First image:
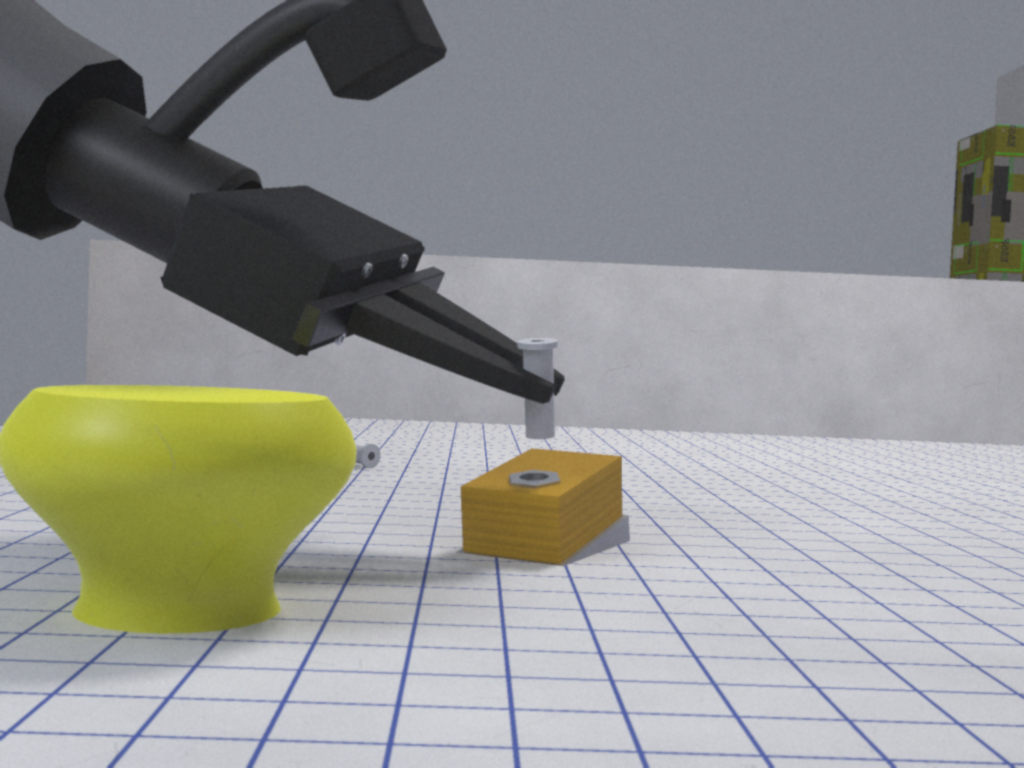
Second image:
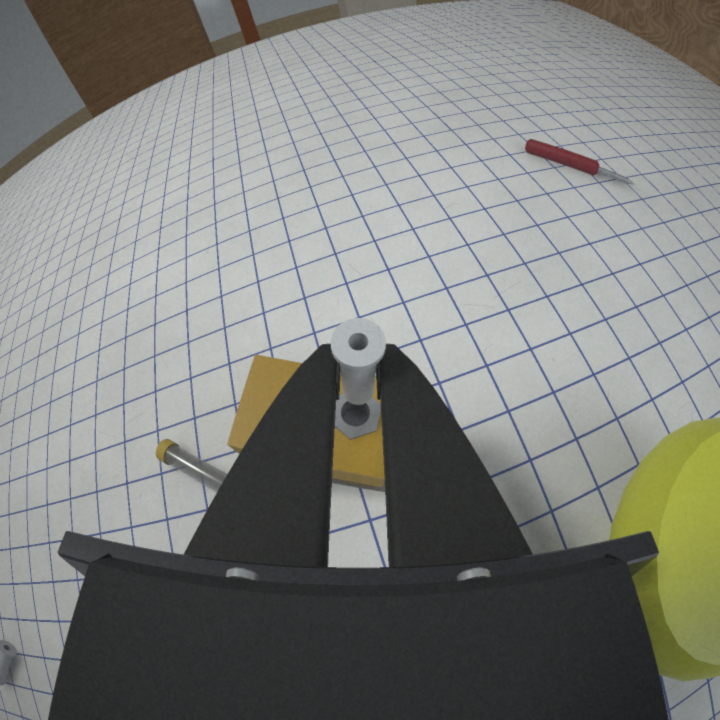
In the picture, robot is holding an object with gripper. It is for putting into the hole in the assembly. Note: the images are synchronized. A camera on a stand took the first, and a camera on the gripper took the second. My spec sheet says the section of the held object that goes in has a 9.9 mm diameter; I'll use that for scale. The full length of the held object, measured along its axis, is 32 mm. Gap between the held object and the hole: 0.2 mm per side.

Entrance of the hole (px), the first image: (534, 476)
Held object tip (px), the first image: (540, 436)
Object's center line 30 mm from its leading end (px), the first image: (537, 348)
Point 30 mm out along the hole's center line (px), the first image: (531, 390)
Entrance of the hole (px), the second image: (355, 412)
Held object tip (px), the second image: (358, 389)
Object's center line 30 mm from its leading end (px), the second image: (358, 346)
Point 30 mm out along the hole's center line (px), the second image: (354, 379)
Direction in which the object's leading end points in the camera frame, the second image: [0.00, 0.43, 0.90]
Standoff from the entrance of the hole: 14.5 mm
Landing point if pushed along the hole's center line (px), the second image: (358, 404)
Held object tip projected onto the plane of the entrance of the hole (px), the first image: (541, 477)
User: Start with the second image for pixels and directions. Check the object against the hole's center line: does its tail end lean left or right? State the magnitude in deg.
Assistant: 0°
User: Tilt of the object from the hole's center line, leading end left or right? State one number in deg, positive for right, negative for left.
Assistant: 0
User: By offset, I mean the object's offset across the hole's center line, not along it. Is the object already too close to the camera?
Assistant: No
